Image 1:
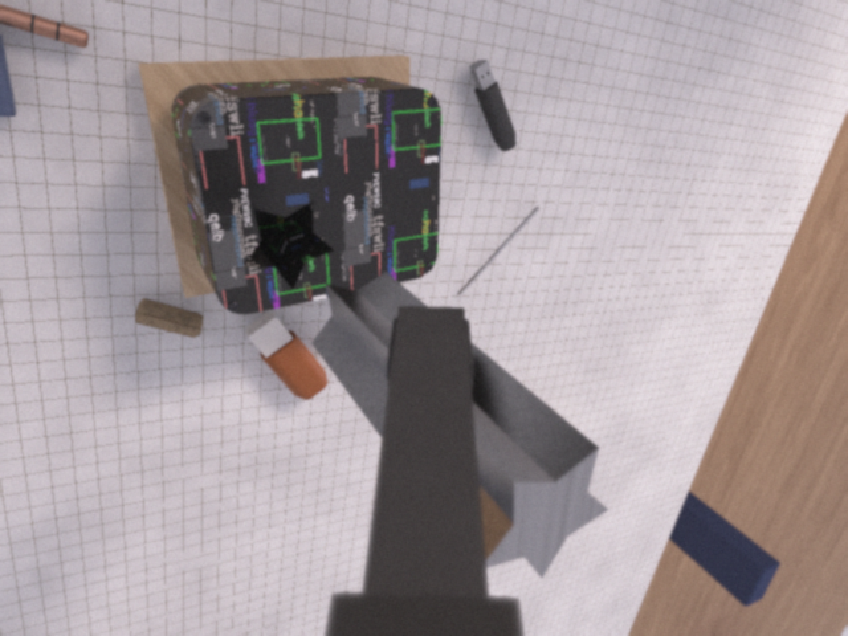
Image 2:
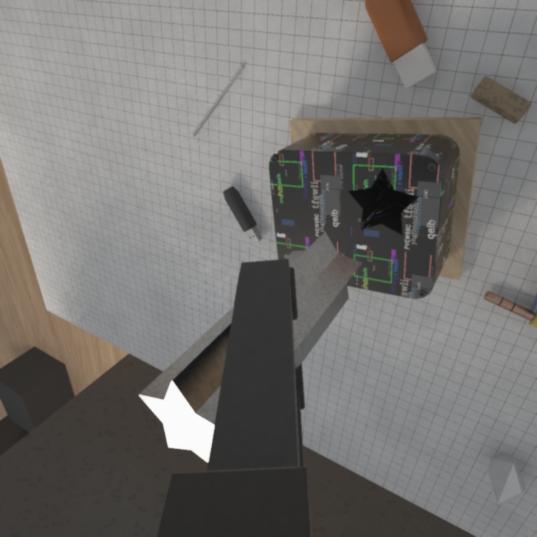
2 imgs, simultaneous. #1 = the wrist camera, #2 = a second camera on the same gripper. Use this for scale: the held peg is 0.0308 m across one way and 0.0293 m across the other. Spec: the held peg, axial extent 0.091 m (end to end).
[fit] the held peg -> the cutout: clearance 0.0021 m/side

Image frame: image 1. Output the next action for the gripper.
It's lined up and straight, so guide it straight in.
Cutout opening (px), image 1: (288, 244)
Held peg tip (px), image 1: (358, 317)
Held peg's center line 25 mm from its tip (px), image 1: (394, 354)
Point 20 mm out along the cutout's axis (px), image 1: (304, 261)
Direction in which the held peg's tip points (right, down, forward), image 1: [-0.47, -0.41, 0.78]
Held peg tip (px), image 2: (326, 267)
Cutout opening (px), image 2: (381, 204)
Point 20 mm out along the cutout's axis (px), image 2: (369, 218)
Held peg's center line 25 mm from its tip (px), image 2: (299, 297)
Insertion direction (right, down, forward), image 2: [0.51, -0.45, 0.73]
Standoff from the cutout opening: 72.4 mm
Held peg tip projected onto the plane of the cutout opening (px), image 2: (381, 206)
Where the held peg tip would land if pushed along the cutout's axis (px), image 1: (288, 241)
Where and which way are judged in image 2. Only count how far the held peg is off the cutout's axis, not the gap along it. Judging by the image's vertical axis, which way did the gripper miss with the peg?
Down
